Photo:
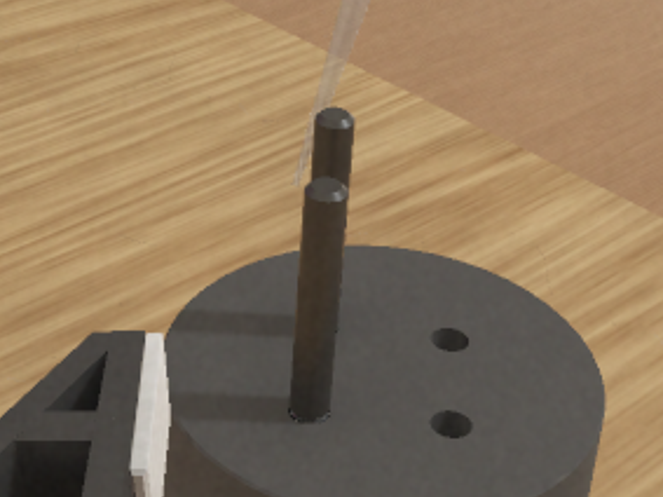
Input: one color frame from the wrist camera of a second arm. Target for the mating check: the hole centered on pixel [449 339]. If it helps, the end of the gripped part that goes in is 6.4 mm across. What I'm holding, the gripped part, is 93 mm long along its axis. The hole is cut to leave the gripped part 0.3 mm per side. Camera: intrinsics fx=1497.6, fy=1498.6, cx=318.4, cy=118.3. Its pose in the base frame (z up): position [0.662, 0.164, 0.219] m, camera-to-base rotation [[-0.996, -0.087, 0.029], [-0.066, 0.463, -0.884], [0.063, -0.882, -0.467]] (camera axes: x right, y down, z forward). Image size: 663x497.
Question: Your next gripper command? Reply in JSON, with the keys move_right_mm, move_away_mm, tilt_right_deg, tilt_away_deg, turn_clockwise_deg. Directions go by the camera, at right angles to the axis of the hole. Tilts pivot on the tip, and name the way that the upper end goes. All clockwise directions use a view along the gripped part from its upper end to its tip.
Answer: {"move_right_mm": 30.7, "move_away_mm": -23.8, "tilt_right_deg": -13, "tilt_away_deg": -15, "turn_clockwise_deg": 0}

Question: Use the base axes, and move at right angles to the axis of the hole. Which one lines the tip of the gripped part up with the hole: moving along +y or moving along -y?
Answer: +y

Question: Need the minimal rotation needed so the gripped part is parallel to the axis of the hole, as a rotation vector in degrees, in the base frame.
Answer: [-15, 13, 0]

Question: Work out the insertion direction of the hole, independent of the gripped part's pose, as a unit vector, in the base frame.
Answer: [0.00, 0.00, -1.00]

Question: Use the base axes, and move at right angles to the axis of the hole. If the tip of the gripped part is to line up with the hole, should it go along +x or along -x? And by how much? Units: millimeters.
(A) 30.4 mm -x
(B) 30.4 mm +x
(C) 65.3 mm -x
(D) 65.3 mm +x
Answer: A

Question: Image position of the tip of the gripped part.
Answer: (295, 185)

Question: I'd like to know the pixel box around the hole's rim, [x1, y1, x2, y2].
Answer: [430, 328, 469, 351]

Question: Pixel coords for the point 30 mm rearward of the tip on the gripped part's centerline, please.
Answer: (344, 35)

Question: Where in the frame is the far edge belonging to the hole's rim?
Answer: (449, 328)

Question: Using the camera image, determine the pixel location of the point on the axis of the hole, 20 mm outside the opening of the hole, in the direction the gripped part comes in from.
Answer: (461, 244)

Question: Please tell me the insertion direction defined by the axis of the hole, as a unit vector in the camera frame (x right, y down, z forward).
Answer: [-0.06, 0.88, 0.47]

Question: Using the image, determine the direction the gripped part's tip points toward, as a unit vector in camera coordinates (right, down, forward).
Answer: [-0.30, 0.93, 0.22]

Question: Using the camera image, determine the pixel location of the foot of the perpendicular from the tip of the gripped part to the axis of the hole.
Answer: (458, 271)

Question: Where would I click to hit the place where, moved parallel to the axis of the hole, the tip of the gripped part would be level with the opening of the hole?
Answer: (290, 250)
